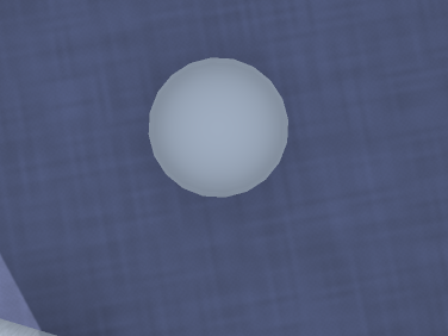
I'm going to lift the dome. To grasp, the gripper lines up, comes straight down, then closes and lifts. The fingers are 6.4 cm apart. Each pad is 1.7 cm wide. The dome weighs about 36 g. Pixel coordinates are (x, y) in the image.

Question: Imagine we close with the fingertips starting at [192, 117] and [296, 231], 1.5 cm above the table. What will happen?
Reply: A finger hits the dome on the way in.
